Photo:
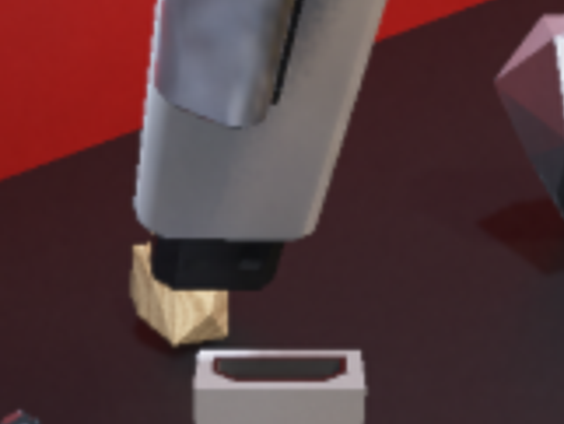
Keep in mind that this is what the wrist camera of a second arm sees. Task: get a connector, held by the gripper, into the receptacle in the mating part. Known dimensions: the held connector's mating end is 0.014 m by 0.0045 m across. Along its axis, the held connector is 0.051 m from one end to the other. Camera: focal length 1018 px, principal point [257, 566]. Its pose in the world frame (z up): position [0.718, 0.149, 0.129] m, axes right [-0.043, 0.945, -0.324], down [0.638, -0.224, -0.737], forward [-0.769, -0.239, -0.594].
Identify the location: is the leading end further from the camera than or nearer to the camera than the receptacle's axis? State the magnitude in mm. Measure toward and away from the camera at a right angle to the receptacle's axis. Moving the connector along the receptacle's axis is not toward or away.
Further, 0.3 mm
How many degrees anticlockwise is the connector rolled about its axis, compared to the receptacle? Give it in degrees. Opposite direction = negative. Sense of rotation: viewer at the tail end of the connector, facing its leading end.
14
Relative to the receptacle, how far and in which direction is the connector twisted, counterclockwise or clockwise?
It's twisted 14° counterclockwise.
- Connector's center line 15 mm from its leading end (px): [236, 169]
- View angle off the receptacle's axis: 63°
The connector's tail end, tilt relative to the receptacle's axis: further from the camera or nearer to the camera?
Nearer
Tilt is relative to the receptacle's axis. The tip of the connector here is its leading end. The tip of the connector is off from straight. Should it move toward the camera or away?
toward
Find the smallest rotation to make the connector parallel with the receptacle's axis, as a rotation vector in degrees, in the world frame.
[13, -21, 8]
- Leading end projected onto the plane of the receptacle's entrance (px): [216, 368]
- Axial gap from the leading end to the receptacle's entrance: 11.2 mm
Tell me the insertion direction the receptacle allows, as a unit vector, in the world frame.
[0.03, -0.32, -0.95]
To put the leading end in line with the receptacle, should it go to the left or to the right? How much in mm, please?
Right, 7.5 mm
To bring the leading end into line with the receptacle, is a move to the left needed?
No
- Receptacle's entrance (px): [279, 368]
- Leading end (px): [213, 277]
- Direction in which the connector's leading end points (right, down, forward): [-0.19, 0.47, 0.86]
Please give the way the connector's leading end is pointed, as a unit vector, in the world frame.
[-0.35, -0.49, -0.80]
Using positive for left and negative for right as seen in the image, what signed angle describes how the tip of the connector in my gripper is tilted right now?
11°
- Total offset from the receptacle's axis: 7.5 mm
